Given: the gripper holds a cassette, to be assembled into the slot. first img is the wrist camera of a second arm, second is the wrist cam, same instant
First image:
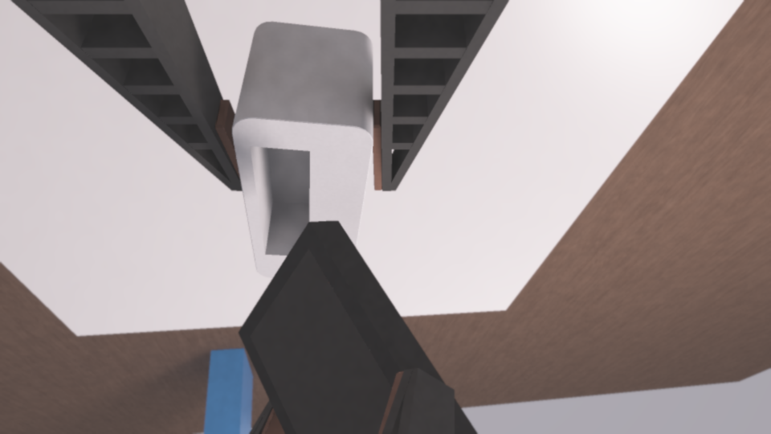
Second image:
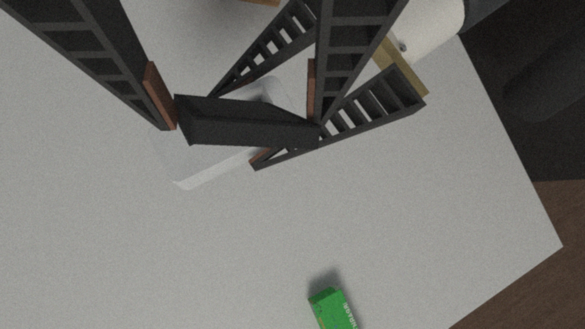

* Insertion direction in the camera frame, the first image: [-0.02, -0.83, 0.56]
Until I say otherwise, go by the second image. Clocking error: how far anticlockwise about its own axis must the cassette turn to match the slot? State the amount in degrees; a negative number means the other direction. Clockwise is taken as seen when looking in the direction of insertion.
29
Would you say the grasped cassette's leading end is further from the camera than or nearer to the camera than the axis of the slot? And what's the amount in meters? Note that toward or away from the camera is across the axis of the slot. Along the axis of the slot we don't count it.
0.0025 m nearer
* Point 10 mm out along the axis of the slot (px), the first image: [280, 241]
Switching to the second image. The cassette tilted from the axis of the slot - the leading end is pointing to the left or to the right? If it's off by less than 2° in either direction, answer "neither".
Left
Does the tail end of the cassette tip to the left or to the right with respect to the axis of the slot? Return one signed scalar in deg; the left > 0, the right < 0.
-12
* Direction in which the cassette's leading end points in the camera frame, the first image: [-0.52, -0.73, 0.44]
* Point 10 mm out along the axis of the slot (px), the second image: [226, 108]
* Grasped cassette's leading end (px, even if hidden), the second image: [222, 107]
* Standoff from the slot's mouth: 0.0190 m
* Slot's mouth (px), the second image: [227, 114]
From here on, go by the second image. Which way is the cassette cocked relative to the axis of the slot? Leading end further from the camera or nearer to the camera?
Further
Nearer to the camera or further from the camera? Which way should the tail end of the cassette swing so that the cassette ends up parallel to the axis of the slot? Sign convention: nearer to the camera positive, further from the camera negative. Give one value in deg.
-29
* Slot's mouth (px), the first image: [284, 210]
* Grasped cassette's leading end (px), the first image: [283, 277]
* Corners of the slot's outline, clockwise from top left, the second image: [177, 123], [263, 84], [275, 106], [189, 146]
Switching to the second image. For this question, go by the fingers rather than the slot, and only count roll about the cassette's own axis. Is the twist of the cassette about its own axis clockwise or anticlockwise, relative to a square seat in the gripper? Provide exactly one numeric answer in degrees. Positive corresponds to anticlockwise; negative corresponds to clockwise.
-9
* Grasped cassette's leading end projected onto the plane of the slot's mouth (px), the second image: [224, 119]
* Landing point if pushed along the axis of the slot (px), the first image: [290, 216]
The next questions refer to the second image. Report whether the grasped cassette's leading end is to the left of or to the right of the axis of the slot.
Left
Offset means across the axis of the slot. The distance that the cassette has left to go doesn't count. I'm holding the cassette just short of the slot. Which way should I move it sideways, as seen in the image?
Right.
